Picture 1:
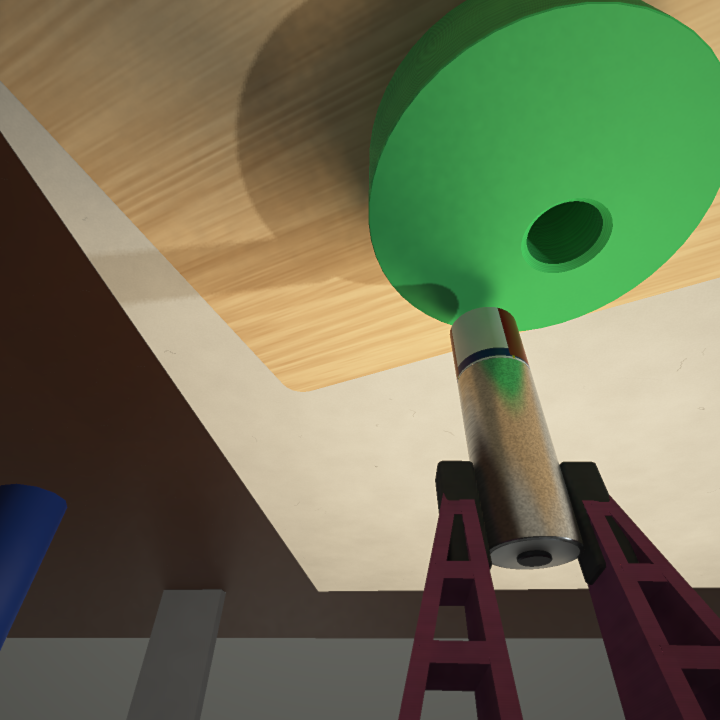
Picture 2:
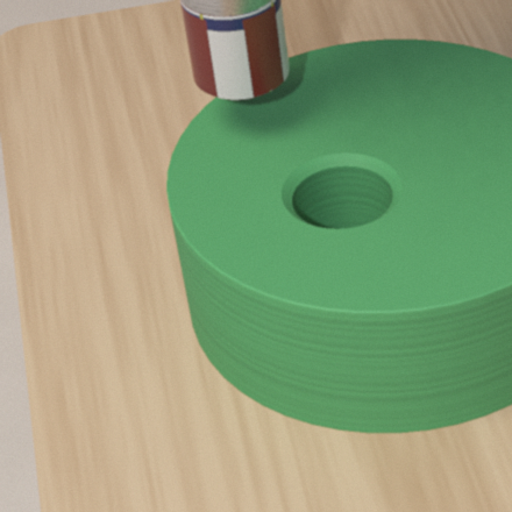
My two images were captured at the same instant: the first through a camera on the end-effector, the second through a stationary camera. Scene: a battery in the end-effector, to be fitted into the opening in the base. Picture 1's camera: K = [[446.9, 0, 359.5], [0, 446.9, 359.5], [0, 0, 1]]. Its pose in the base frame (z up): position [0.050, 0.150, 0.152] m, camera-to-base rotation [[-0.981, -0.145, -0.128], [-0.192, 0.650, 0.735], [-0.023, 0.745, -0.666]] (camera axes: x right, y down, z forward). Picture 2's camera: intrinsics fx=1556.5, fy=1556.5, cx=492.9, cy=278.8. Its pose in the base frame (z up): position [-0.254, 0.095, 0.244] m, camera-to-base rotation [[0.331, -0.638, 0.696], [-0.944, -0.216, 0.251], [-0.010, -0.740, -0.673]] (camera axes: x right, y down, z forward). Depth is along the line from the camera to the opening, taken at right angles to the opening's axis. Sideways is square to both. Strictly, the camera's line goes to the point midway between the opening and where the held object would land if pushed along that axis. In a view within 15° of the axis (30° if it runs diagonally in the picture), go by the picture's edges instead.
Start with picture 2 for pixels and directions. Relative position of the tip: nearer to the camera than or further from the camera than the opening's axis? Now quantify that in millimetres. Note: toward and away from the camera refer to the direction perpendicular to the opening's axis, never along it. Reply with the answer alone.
28.4 mm further

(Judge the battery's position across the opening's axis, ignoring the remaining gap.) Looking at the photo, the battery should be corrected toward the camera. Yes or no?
Yes

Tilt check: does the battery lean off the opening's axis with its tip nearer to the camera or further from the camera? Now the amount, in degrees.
0 deg

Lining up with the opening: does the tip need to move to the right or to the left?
Right

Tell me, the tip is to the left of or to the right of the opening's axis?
Left
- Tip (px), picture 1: [482, 330]
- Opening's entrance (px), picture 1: [565, 238]
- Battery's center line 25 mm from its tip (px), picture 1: [496, 391]
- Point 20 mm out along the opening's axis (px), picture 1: [587, 280]
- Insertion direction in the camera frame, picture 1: [0.02, -0.75, 0.67]
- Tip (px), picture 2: [241, 72]
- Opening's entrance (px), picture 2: [341, 189]
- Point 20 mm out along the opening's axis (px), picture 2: [334, 113]
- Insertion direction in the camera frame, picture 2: [0.01, 0.74, 0.67]
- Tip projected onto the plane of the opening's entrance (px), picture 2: [248, 120]
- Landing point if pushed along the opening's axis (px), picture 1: [476, 303]
